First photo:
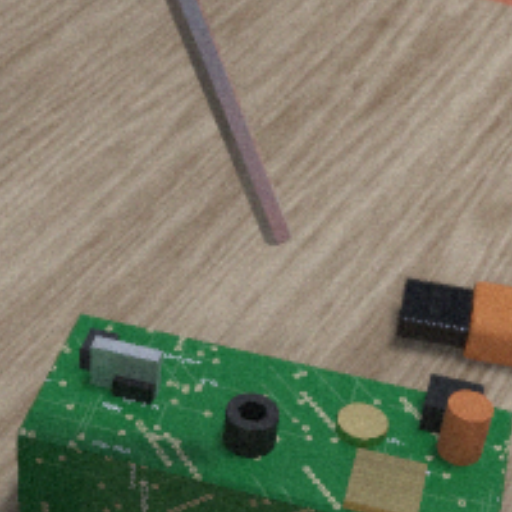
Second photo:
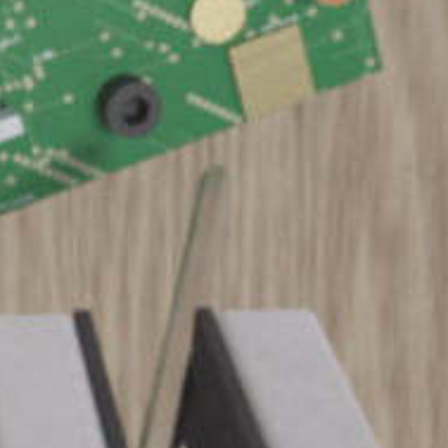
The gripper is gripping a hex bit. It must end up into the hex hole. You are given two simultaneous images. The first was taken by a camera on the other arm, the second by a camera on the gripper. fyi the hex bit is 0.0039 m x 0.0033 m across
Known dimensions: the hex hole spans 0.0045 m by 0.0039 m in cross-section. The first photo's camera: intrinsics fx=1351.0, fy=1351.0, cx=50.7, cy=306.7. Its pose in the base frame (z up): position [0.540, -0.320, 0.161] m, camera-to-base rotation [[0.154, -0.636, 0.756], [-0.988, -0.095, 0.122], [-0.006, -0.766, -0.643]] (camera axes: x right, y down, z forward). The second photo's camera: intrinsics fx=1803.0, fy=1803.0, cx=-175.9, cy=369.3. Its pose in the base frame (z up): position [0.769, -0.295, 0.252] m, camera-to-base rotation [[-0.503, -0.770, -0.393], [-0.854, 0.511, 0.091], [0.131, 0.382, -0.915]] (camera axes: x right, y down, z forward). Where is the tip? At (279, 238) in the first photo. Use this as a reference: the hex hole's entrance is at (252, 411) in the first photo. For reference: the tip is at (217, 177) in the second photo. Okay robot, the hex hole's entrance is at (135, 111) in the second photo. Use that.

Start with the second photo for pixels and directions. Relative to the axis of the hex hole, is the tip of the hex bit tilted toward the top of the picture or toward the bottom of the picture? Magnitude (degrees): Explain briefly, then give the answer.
Tip at (217, 177)
50 mm back along its center line: (169, 401)
If it were straight, that would be at (397, 332)
The difference has a component of 77.9 px toward the bottom of the picture
At about 10.0 px/mm, that's 77.9 / 10.0 = 7.8 mm
Its back end leans asin(7.8 / 50) = 9° that way, so its tip points toward the top of the picture
Answer: 9° up

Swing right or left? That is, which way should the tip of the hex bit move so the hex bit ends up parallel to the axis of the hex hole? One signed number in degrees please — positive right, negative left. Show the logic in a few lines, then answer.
Tip at (217, 177)
50 mm back along its center line: (169, 401)
If it were straight, that would be at (397, 332)
The difference has a component of 202.0 px left
At about 10.36 px/mm, that's 202.0 / 10.36 = 19.5 mm
Its back end leans asin(19.5 / 50) = 23° that way, so its tip points right
Answer: -23

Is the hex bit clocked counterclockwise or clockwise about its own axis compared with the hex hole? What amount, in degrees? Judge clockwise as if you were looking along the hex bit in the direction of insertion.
18° clockwise

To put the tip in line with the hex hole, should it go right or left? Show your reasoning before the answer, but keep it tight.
Tip at (217, 177), hex hole at (135, 111)
Gap along the axis ≈ 31.1 mm
Pushed straight in, it lands at (139, 110)
Its miss has a component of 4.9 px right
Scale that way ≈ 7.32 px/mm
Offset = 4.9 / 7.32 = 0.7 mm
Answer: left

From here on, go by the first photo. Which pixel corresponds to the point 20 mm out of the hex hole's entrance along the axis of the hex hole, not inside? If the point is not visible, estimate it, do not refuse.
(266, 303)

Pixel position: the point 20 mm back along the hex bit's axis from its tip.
(225, 105)

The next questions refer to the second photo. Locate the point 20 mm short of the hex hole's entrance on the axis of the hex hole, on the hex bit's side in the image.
(182, 152)

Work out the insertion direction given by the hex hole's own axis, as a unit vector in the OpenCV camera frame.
[-0.13, -0.38, 0.91]

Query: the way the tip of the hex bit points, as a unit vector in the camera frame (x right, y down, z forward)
[0.27, -0.51, 0.82]

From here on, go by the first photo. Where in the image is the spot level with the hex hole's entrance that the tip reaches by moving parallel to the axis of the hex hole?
(256, 413)
